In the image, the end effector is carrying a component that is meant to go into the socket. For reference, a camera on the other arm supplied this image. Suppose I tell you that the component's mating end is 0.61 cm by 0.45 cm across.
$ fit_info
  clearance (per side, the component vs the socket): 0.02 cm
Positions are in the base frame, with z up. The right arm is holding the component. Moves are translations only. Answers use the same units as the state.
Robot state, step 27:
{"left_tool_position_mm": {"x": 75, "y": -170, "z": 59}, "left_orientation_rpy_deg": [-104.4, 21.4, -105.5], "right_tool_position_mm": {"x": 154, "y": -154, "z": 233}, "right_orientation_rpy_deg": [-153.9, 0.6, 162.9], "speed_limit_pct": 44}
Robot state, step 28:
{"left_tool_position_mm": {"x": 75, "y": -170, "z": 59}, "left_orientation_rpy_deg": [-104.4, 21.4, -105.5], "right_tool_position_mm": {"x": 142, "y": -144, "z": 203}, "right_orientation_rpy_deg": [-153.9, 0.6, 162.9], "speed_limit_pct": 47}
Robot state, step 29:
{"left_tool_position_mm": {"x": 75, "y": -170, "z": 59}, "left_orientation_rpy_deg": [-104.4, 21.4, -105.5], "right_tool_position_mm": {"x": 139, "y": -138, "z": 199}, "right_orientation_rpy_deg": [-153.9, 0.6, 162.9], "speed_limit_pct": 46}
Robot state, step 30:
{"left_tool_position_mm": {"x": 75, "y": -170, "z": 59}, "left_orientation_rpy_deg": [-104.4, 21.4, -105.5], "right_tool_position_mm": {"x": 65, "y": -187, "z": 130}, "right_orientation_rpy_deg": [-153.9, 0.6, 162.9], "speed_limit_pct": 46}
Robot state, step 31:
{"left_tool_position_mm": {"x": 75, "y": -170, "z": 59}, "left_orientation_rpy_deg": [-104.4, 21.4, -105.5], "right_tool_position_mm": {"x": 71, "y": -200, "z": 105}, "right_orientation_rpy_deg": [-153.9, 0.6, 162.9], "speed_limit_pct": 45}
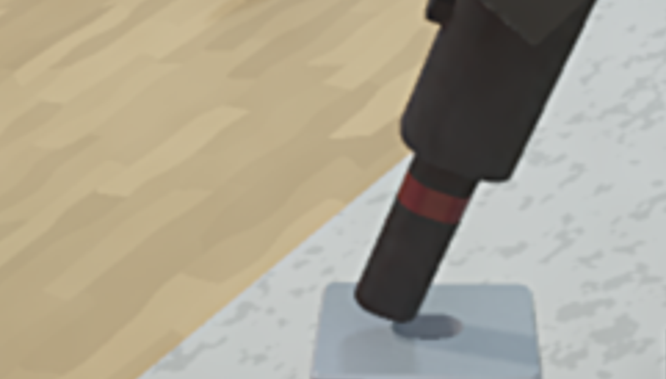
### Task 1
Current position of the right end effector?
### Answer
{"x": 71, "y": -200, "z": 105}
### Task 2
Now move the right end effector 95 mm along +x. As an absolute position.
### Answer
{"x": 166, "y": -200, "z": 105}
